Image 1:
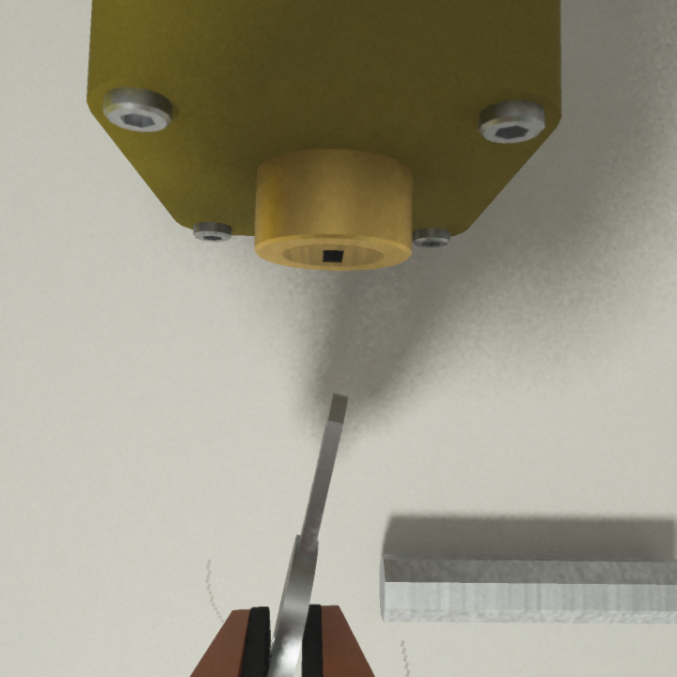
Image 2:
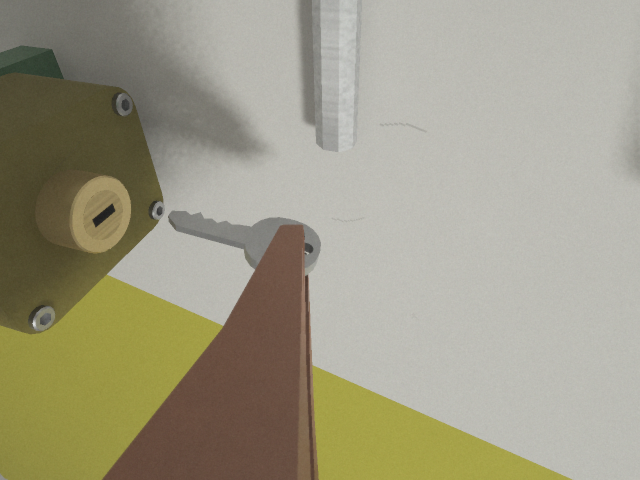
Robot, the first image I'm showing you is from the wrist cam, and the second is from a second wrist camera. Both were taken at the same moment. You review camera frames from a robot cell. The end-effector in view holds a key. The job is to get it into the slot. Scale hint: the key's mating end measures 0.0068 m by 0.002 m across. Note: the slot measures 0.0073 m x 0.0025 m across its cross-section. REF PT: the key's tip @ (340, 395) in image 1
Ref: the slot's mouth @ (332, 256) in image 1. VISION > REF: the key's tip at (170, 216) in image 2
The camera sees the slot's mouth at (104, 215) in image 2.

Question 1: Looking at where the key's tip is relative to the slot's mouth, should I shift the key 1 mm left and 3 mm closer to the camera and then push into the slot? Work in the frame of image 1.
No. Swing the key's tail end 11° right and 7° closer to the camera, pivoting on its leading end. Then make that move, and guide it straight in.
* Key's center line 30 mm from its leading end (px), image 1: (289, 620)
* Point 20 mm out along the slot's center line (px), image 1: (329, 416)
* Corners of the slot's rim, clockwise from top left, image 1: (323, 249), (344, 250), (341, 262), (322, 261)
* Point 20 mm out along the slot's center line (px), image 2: (173, 230)
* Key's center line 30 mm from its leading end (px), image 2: (288, 248)
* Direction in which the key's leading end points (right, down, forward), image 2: [-0.96, -0.26, 0.00]
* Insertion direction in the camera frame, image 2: [-0.95, -0.20, 0.22]
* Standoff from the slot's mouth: 17 mm
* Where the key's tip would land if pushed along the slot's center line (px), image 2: (110, 203)
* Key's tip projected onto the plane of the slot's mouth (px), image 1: (343, 261)

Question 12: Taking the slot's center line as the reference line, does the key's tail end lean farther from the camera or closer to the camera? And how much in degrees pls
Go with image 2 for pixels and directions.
Farther, 13°

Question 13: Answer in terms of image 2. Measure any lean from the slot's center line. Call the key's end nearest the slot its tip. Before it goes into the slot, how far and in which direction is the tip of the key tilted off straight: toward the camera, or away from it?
13° toward the camera

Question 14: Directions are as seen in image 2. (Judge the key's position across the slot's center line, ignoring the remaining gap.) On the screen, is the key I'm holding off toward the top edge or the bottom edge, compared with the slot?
top

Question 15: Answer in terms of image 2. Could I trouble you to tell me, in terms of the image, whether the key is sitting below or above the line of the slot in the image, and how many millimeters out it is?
Above, 3 mm
